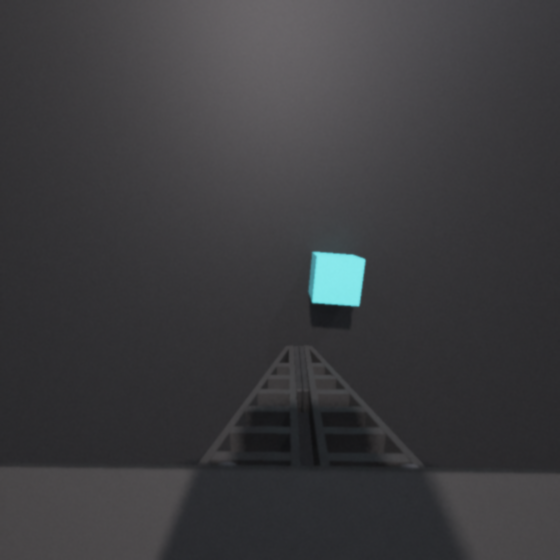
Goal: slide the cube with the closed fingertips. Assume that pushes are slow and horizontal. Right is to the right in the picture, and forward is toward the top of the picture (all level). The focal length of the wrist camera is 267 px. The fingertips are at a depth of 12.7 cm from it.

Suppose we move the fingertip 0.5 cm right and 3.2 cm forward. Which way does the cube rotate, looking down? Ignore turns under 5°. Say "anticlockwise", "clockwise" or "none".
clockwise

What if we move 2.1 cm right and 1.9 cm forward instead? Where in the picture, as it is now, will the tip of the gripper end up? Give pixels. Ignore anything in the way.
[343, 316]

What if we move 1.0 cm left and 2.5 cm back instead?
[277, 402]

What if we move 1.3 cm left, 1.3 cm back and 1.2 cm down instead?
[272, 367]

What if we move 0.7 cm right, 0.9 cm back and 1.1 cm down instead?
[310, 362]
